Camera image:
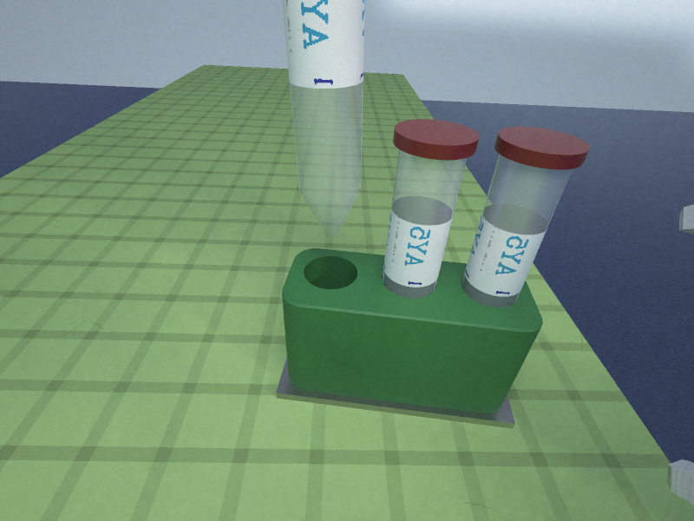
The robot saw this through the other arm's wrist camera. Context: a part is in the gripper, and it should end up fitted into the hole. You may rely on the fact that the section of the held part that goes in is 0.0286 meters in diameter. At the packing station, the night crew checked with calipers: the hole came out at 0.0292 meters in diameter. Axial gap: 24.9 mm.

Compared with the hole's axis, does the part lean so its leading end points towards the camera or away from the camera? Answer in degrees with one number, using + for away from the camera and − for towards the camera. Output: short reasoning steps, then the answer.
If it were straight, the part would be seen about 58° from end-on
It's seen about 57° from end-on
Its back end leans 58 - 57 = 1° towards the camera, so its leading end points away from the camera
So: 1

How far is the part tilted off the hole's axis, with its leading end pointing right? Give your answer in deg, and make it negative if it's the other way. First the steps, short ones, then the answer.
Leading end at (331, 232)
50 mm back along its center line: (328, 133)
If it were straight, that would be at (334, 132)
The difference has a component of 5.8 px left
At about 2.36 px/mm, that's 5.8 / 2.36 = 2.5 mm
Its back end leans asin(2.5 / 50) = 3° that way, so its leading end points right
So: 3

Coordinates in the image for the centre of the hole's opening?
(330, 271)

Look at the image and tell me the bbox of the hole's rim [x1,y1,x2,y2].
[303, 256, 357, 289]

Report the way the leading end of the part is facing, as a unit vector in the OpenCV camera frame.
[0.00, 0.79, 0.61]

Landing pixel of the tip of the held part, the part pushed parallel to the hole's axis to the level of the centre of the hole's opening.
(330, 271)
